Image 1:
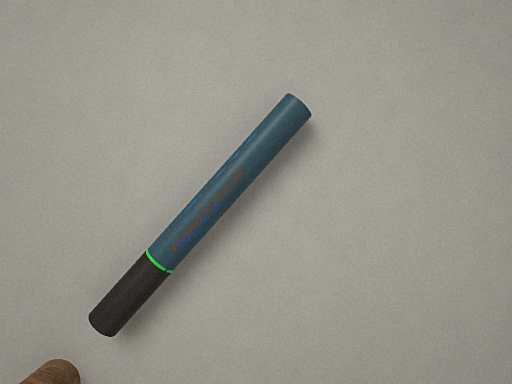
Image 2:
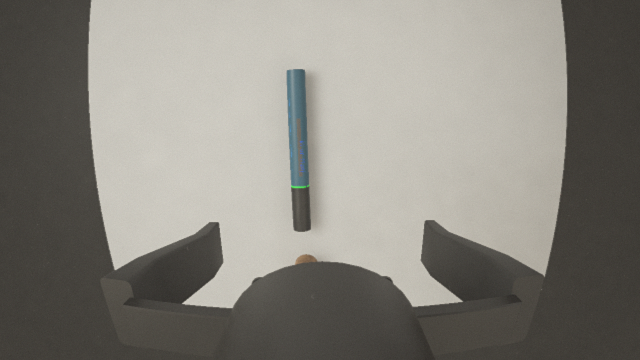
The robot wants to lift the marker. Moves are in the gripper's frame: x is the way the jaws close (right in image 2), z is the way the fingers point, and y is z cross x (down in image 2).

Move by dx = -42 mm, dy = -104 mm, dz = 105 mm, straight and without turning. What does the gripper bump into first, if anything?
Nothing

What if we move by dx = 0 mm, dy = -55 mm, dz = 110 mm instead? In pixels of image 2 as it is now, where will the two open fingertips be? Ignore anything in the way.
[256, 125] and [385, 124]

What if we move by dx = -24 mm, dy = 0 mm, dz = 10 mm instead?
[186, 235] and [374, 236]

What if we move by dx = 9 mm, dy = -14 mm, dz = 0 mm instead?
[236, 218] and [441, 216]

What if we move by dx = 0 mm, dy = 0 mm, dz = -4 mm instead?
[219, 246] and [424, 244]
